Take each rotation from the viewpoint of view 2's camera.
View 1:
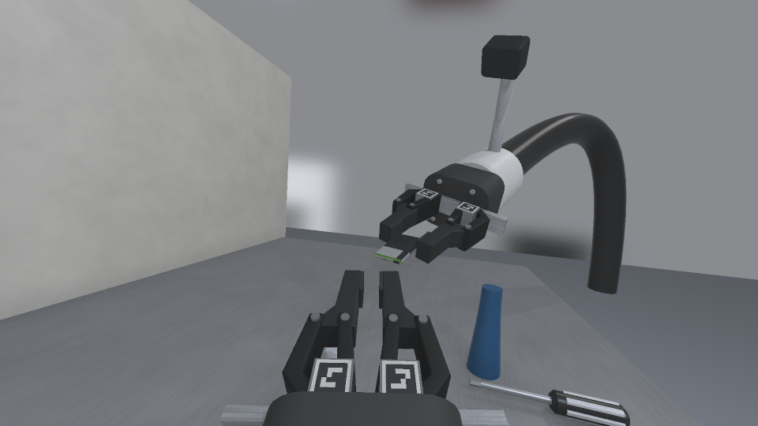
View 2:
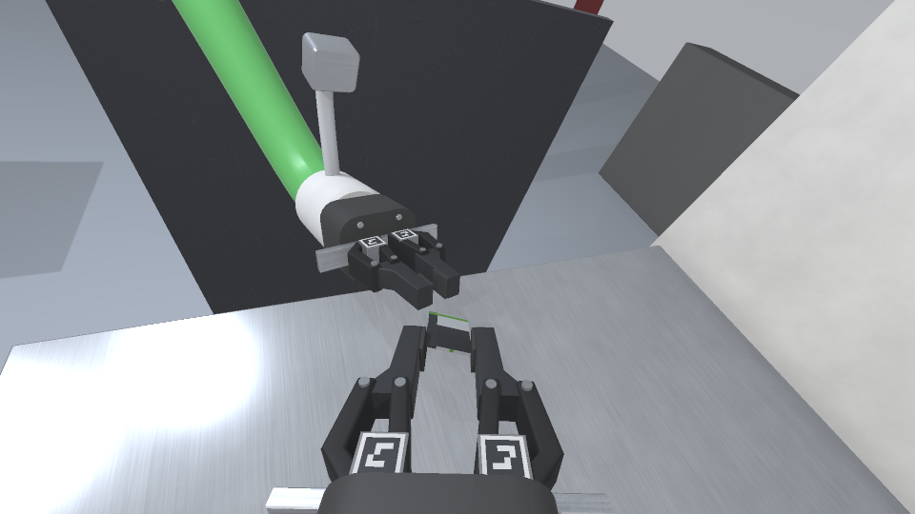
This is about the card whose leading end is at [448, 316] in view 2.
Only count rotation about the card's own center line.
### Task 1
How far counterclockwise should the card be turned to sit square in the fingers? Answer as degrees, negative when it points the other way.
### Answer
14

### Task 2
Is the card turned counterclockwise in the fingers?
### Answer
No
